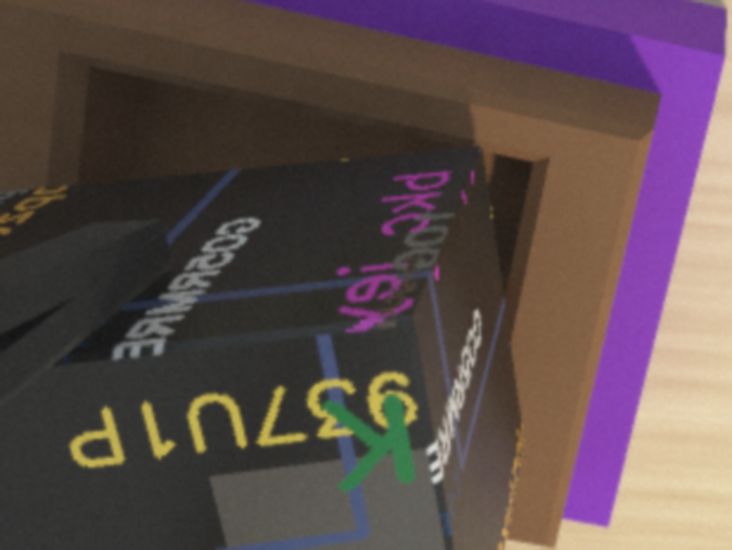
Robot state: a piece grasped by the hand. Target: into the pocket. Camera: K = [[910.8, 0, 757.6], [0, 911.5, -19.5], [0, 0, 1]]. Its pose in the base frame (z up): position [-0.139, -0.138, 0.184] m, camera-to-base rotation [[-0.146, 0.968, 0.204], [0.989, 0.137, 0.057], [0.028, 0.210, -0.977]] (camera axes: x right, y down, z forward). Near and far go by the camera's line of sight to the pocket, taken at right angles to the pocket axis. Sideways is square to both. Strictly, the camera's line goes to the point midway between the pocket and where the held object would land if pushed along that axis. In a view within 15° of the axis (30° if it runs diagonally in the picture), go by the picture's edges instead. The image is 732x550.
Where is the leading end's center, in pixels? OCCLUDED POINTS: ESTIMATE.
(273, 322)
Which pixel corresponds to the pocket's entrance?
(284, 272)
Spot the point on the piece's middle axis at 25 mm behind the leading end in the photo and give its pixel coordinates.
(151, 513)
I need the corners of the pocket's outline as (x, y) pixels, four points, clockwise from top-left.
(76, 71), (529, 168), (470, 453), (46, 373)
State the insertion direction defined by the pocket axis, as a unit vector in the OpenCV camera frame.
[-0.03, -0.21, 0.98]
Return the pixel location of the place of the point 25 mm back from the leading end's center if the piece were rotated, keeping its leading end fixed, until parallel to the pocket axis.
(119, 503)
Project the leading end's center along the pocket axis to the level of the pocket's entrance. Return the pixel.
(311, 278)
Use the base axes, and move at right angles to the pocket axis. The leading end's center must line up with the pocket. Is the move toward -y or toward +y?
-y
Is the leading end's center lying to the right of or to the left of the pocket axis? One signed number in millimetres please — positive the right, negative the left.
2.8
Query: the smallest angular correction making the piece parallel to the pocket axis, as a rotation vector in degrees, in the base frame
[5, -2, 0]
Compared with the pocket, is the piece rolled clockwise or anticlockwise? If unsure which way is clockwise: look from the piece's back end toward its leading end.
anticlockwise
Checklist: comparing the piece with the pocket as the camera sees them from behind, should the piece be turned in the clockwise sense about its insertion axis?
Yes
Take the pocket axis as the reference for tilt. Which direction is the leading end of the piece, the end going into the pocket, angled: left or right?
left
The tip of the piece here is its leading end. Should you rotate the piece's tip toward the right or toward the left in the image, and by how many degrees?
Toward the right, 6°
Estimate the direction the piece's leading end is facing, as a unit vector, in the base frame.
[-0.03, -0.09, -1.00]
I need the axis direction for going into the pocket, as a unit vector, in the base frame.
[0.00, 0.00, -1.00]
